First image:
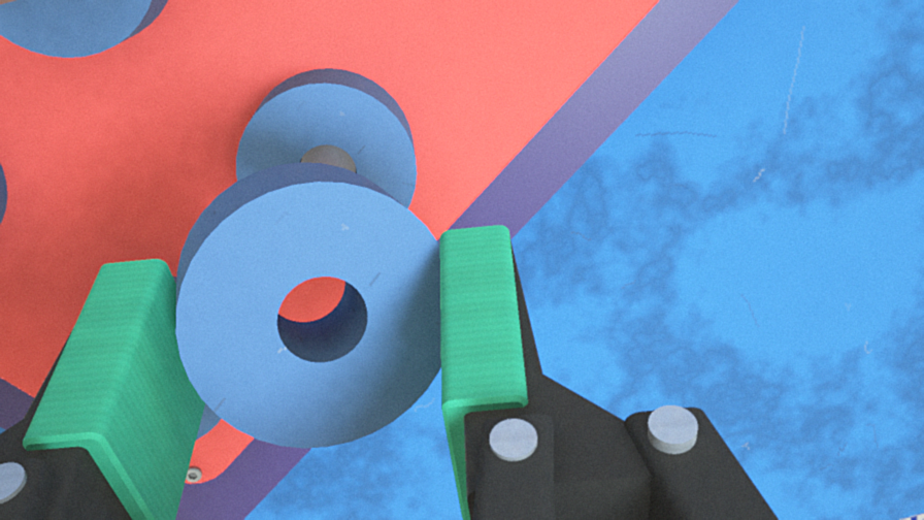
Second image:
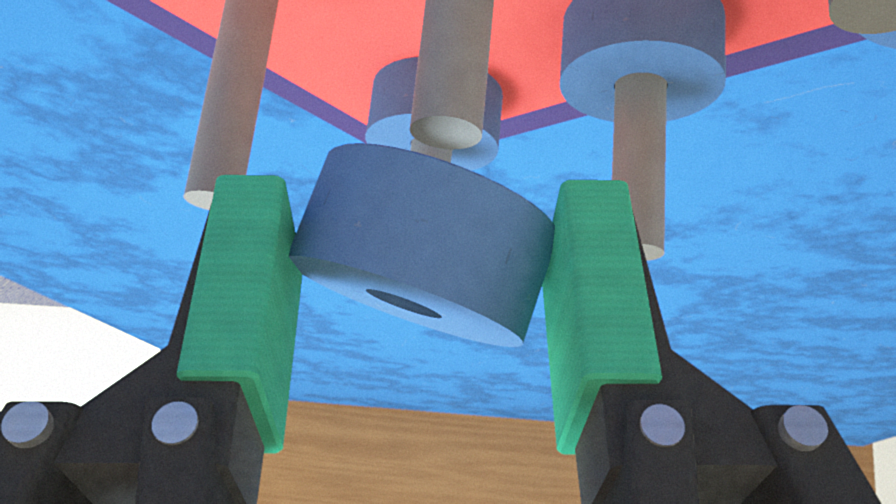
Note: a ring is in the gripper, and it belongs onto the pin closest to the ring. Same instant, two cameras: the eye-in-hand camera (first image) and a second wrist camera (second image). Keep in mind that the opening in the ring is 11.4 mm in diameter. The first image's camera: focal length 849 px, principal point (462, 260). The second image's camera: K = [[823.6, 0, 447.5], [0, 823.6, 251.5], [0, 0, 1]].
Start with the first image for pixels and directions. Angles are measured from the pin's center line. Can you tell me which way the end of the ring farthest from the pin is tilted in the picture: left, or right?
Right
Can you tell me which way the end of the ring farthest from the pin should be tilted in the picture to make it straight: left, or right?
Left
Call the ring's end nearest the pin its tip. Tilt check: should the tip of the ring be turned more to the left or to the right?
right
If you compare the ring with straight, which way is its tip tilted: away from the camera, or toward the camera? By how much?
Away from the camera, 10 degrees
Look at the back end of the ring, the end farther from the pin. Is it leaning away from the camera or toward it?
Toward it
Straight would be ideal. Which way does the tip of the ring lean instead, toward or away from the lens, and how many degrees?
Away from the lens, 10°
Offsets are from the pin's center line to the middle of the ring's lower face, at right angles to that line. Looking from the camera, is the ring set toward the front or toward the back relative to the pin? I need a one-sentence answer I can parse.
It is set toward the back.
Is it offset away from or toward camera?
Away
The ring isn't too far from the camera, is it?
Yes, it is.
